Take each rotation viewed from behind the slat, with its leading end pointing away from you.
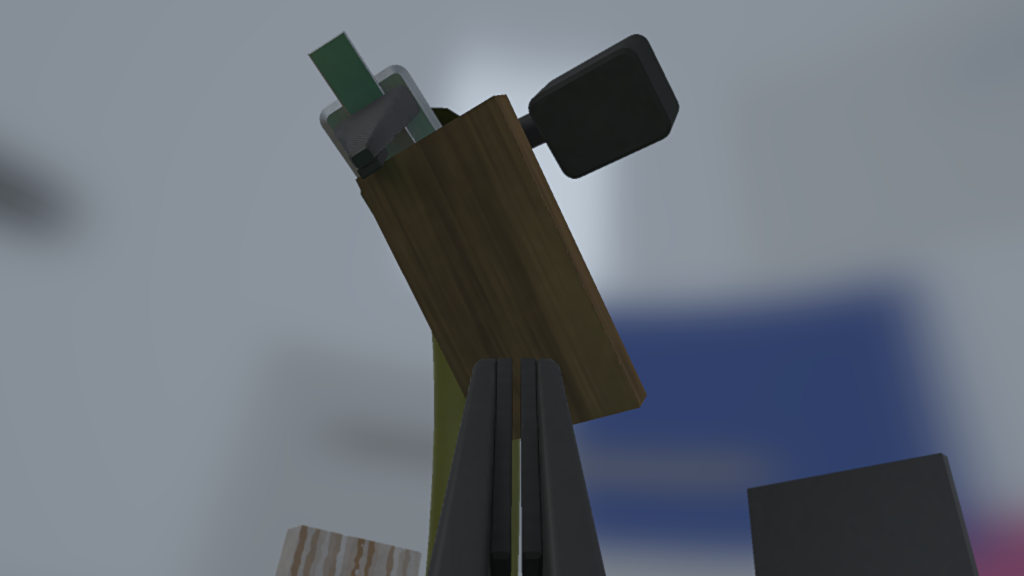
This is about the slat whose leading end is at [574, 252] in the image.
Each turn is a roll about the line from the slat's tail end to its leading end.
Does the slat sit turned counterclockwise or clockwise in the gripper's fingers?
counterclockwise
